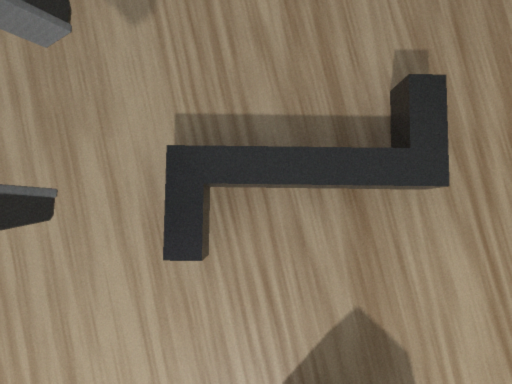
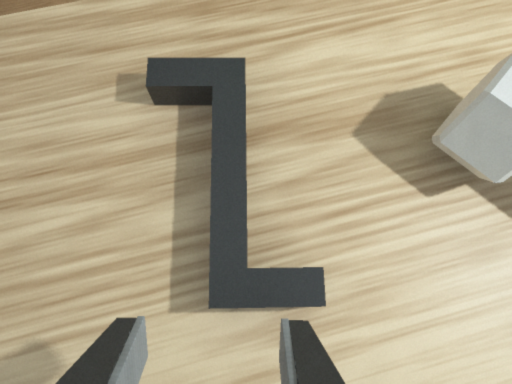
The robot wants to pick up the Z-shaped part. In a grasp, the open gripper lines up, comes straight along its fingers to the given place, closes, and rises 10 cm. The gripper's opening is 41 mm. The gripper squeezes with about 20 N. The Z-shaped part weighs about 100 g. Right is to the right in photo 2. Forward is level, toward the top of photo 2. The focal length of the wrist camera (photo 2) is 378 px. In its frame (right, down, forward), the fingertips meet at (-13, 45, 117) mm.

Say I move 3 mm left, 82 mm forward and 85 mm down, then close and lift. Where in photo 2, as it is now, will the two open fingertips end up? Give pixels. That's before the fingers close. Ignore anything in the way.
(190, 174) and (260, 175)

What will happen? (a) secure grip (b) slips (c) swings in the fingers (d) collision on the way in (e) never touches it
a
